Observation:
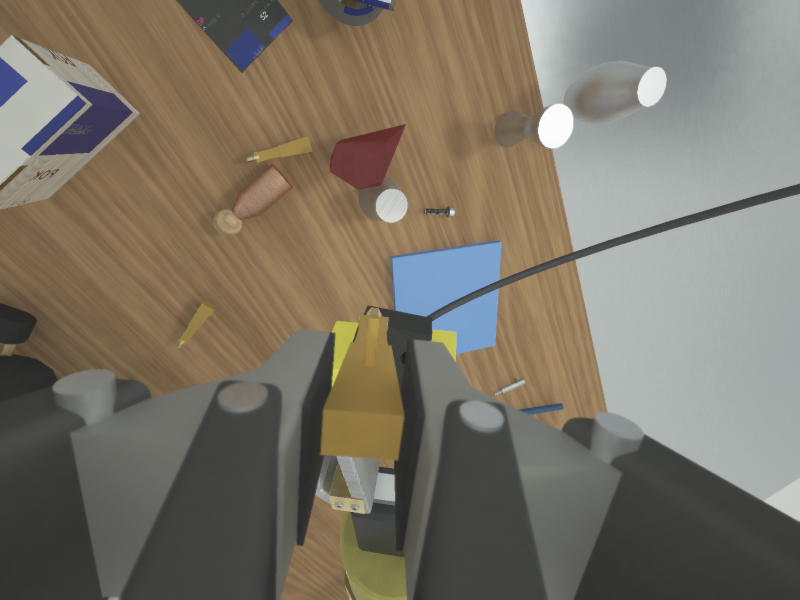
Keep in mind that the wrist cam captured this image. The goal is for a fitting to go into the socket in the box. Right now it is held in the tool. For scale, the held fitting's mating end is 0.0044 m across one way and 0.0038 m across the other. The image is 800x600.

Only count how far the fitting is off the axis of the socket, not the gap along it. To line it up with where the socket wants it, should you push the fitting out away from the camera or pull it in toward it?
Push out

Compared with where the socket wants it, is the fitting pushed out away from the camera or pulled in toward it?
Pulled in

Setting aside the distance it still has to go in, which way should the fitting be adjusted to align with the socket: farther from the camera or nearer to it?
Farther

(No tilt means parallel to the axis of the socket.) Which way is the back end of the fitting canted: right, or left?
It's canted right.

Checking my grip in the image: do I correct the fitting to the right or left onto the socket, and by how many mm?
Right, 13.1 mm

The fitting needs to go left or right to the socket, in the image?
Right

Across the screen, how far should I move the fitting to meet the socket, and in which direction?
13.1 mm to the right

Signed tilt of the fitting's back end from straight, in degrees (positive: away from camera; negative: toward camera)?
-2.8°

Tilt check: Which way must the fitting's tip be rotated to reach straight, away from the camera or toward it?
The tip must be rotated 2.8° toward the camera.

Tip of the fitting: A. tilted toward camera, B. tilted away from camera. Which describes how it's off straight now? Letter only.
B
